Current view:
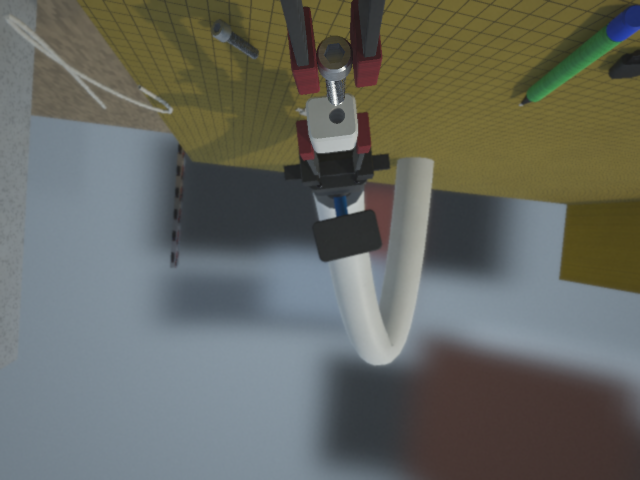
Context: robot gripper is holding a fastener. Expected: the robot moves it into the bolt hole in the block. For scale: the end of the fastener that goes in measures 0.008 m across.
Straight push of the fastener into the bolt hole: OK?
Yes. It's lined up and straight, so guide it straight in.
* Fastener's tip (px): [336, 96]
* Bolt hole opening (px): [336, 115]
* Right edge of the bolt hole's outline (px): [345, 115]
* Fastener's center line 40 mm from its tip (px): [334, 53]
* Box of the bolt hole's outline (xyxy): [328, 107, 345, 123]
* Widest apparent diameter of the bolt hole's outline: 16 px
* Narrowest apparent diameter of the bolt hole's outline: 16 px
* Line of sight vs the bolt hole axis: 17°
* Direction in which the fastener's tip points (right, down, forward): [0.06, -0.04, 1.00]
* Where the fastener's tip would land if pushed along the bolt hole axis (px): [337, 115]
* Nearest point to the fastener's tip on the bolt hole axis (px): [336, 96]
